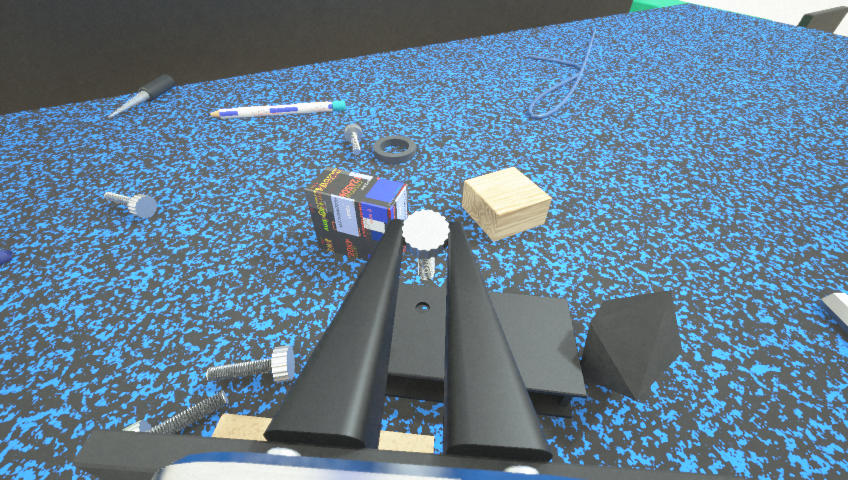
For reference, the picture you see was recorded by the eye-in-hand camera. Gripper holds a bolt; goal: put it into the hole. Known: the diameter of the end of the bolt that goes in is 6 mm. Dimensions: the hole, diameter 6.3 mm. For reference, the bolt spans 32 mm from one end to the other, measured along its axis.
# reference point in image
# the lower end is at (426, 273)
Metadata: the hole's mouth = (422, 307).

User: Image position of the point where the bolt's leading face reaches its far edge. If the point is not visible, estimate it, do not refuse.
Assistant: (426, 266)
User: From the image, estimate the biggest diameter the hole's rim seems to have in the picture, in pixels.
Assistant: 15 px
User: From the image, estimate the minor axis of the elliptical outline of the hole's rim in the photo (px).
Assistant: 12 px
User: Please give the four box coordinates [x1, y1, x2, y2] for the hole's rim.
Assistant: [415, 301, 429, 313]
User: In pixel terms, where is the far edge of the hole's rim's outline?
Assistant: (422, 301)
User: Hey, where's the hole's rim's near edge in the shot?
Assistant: (422, 313)
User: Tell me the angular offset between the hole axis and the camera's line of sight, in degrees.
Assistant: 36 degrees
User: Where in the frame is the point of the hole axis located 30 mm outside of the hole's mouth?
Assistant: (423, 259)
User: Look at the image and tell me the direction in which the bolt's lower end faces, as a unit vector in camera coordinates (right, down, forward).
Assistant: [0.02, 0.49, 0.87]
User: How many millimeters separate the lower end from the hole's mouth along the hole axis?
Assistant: 26 mm
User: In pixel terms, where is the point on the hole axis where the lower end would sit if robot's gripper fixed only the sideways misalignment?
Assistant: (423, 266)
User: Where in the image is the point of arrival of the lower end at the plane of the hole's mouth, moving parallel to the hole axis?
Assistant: (425, 314)
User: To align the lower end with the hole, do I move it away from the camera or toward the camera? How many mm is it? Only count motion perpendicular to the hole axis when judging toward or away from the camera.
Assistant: Away, 4 mm
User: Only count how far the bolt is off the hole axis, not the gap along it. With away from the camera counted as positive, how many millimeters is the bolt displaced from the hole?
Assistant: -4 mm
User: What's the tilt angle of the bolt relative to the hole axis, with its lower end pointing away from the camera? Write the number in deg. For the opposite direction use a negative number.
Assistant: 17
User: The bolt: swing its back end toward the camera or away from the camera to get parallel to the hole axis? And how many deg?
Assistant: Away, 17 degrees
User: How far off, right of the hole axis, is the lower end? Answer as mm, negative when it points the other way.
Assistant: 1
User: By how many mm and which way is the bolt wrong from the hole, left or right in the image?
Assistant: 1 mm right
